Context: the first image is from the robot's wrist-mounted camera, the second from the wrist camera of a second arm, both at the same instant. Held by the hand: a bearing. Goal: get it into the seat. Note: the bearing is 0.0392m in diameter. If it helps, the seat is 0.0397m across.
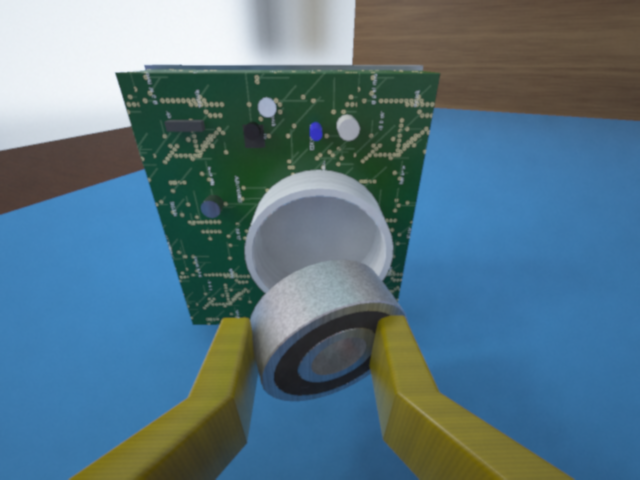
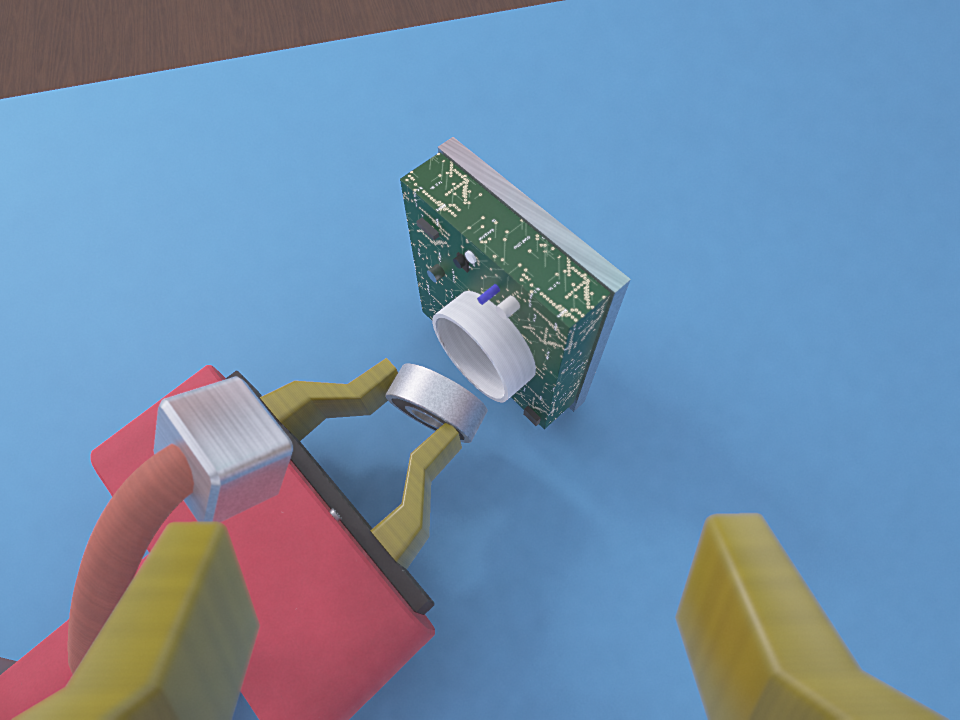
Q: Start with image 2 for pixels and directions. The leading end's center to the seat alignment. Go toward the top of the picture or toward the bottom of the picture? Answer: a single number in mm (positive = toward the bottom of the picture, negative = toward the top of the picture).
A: -3.2
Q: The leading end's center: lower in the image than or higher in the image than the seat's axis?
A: Lower
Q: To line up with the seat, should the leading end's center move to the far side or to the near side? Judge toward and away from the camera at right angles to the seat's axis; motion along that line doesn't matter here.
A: Near side
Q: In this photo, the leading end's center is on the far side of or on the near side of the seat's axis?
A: Far side
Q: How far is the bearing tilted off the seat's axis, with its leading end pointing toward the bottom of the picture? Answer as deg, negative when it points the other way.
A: -21
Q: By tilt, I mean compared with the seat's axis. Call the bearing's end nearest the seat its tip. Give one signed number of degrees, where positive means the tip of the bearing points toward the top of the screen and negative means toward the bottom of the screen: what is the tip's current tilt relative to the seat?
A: 21
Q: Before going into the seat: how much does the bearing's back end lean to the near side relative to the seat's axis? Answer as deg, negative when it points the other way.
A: 0
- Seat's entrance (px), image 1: [319, 257]
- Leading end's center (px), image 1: [319, 313]
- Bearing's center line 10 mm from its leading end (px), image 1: [332, 342]
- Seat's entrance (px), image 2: [469, 358]
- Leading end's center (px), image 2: [444, 389]
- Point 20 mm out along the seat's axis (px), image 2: [431, 390]
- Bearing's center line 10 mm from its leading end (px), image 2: [432, 410]
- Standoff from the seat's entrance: 13.5 mm
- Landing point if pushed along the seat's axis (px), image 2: [469, 369]
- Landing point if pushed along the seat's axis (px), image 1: [318, 282]
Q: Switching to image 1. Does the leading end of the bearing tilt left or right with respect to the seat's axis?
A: Left
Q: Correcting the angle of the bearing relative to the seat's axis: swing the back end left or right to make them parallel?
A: Left
